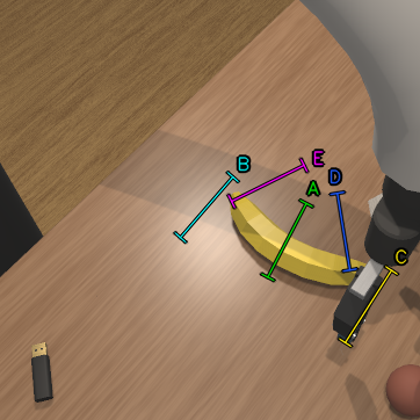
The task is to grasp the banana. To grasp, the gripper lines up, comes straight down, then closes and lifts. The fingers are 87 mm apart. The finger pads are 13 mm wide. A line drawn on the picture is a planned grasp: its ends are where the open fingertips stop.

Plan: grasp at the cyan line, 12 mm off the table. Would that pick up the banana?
No.
